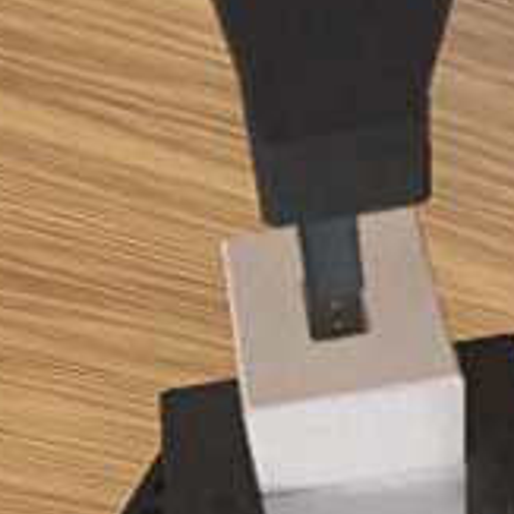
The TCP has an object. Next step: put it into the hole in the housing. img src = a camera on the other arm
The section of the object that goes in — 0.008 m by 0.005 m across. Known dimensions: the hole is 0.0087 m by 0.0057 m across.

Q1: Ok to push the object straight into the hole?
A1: Yes. It's lined up and straight, so slide it straight in.
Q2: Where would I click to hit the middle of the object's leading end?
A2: (330, 265)
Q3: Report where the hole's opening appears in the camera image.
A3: (335, 303)
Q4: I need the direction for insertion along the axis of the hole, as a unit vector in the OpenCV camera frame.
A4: [0.11, 0.63, 0.77]
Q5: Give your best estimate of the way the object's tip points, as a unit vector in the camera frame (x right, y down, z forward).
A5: [0.12, 0.63, 0.77]
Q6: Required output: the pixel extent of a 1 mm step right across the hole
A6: 10.9
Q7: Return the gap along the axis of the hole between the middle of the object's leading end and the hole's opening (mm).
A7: 5.1 mm
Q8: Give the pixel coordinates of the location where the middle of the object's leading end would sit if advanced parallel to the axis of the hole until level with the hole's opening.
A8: (335, 303)
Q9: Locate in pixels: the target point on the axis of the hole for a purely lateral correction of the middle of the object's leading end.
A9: (330, 264)
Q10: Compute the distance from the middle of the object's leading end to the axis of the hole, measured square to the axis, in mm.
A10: 0.1 mm
